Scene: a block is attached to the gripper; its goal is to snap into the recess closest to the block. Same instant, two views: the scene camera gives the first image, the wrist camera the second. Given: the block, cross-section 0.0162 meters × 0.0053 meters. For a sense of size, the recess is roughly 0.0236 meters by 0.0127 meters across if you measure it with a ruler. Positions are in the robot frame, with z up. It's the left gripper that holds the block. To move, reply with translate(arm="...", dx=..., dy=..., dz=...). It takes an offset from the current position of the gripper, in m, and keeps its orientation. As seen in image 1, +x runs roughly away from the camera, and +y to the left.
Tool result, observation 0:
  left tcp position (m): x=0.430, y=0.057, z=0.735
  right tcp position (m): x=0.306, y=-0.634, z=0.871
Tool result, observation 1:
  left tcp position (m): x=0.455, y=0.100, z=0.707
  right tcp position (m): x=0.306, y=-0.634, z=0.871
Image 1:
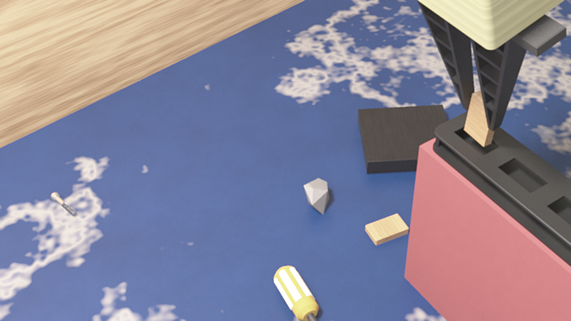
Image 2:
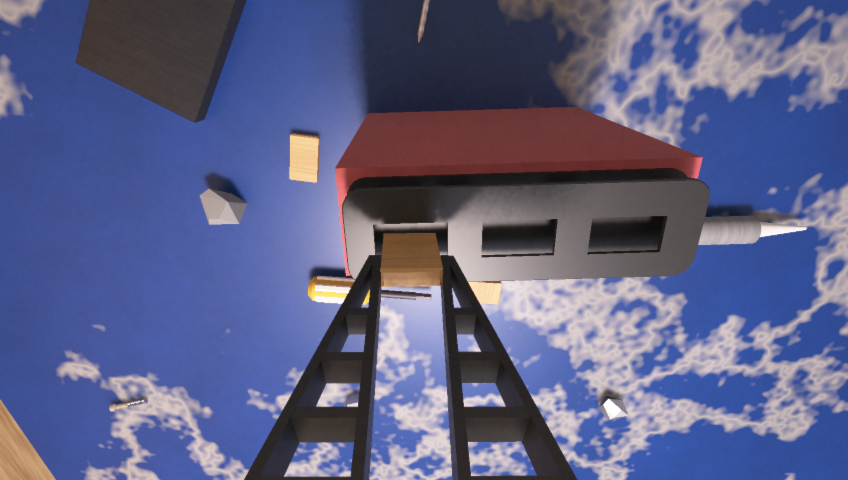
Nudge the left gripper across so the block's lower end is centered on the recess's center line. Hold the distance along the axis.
translate(arm="left", dx=-0.001, dy=0.000, dz=0.000)

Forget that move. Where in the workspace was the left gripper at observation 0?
x=0.430, y=0.057, z=0.735
